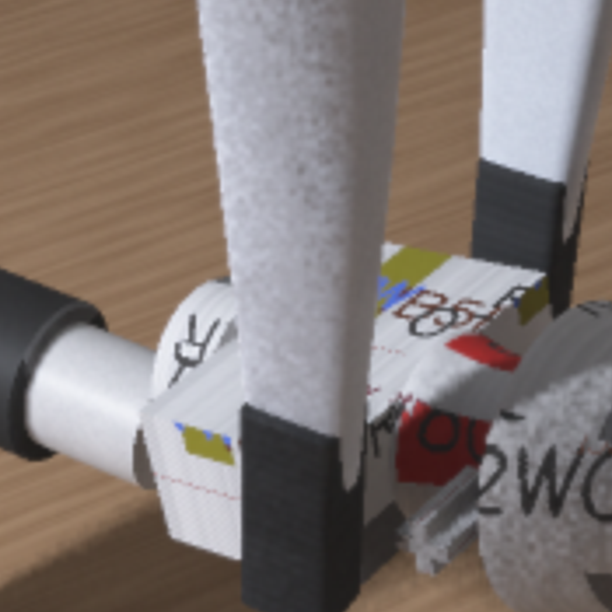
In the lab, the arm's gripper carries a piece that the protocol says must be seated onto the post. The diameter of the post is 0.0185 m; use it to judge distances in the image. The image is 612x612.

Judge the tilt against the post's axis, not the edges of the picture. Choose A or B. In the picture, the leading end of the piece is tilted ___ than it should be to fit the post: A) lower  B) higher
A

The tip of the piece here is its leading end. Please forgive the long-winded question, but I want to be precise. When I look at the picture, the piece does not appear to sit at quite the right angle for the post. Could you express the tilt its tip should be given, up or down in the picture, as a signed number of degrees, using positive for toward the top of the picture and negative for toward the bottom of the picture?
+5°

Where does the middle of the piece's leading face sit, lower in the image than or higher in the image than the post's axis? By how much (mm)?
9.6 mm higher

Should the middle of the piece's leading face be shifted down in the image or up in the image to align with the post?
down

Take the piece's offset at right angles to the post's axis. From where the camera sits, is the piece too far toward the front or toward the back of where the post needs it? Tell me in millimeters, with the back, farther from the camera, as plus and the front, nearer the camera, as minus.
-6.7 mm

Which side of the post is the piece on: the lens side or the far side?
the lens side

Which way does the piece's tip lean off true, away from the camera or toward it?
Away

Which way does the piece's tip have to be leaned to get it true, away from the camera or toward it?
Toward
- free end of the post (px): (170,428)
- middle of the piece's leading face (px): (215,370)
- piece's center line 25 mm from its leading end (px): (361,407)
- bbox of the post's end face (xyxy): [132, 365, 207, 490]
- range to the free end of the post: 29.7 cm
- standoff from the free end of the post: 6.5 mm
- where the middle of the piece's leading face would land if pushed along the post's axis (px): (176,355)
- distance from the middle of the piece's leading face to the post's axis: 11.7 mm
